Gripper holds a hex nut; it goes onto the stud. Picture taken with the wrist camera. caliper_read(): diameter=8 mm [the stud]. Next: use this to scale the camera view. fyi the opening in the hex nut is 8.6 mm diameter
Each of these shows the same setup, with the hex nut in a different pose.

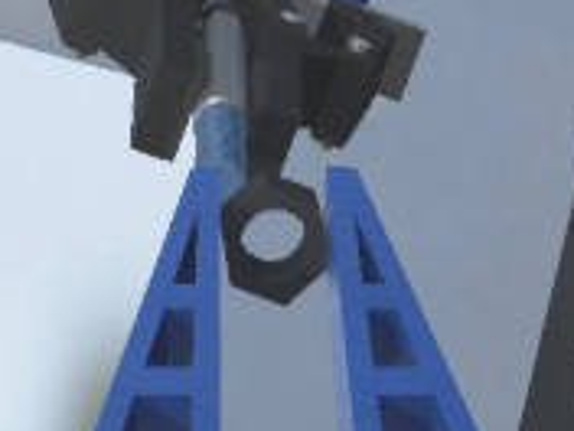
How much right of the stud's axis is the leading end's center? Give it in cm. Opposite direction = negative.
0.69

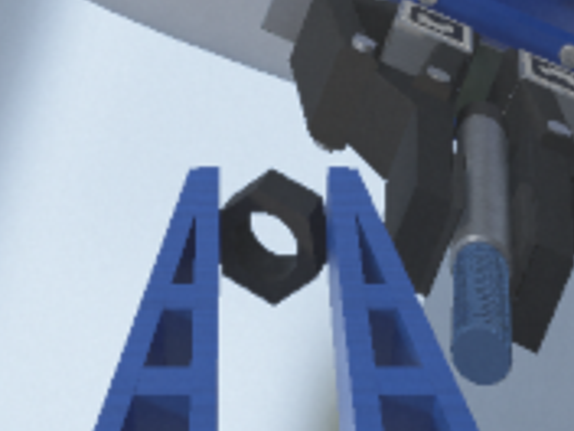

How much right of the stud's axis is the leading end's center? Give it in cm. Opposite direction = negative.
-2.79

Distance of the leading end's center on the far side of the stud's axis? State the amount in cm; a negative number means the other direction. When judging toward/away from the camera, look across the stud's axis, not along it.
-1.03

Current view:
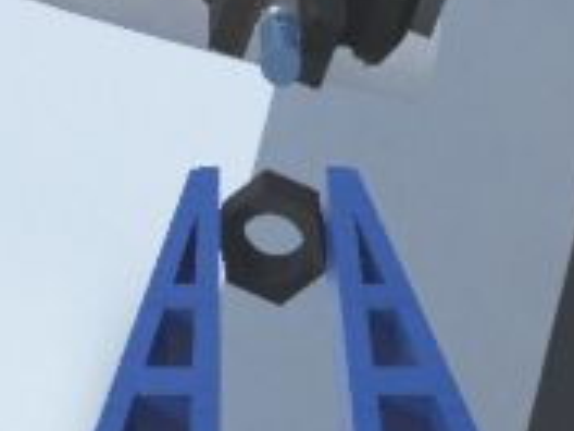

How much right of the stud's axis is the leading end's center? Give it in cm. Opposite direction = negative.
-0.08

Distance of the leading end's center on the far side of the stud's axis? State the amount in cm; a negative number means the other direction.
0.10

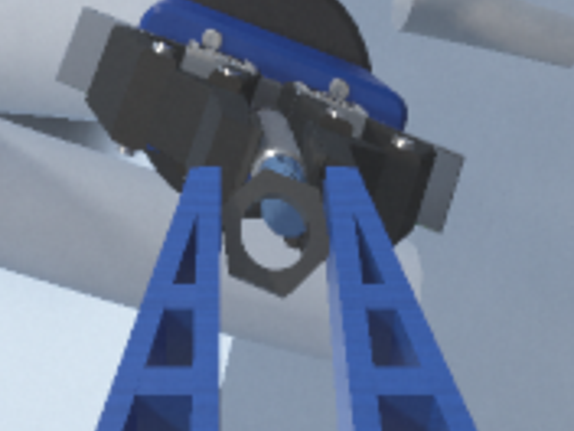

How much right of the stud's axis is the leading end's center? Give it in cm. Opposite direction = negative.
-0.32

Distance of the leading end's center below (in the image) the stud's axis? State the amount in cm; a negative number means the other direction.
-0.09

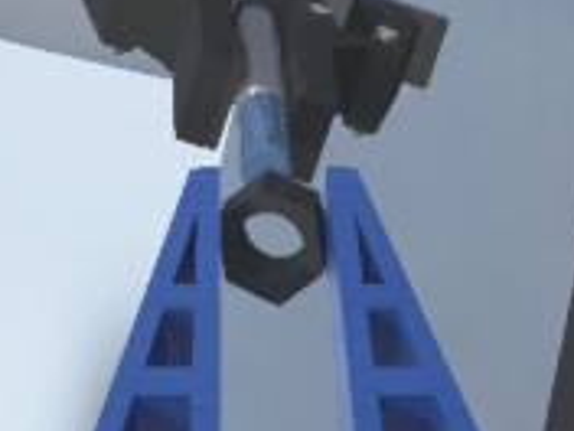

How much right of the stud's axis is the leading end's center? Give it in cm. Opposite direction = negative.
0.09

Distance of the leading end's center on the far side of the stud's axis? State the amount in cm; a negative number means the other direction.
-0.10

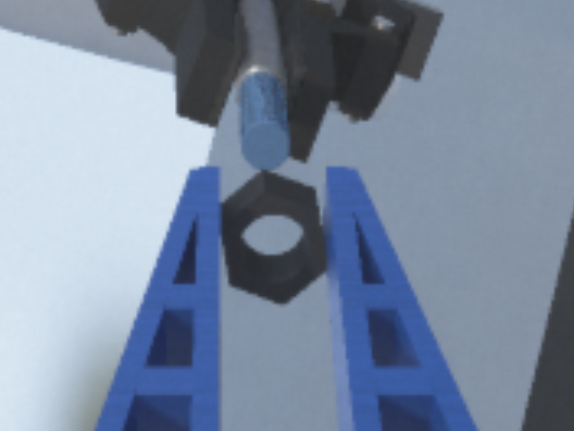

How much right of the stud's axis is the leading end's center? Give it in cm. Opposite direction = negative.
0.00

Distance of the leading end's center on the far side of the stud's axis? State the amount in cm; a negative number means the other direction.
0.00

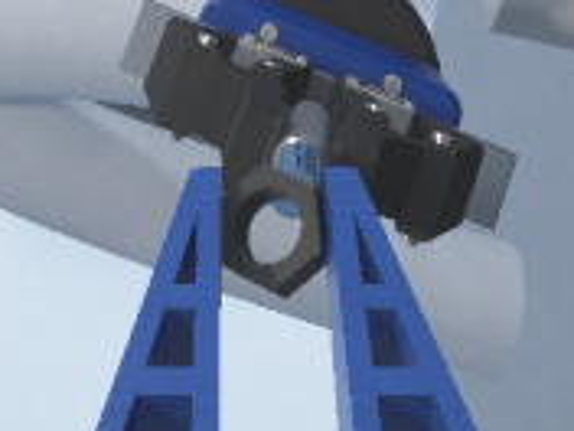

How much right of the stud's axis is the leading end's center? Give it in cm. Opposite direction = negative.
0.00

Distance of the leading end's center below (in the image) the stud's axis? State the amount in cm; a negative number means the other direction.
-0.03
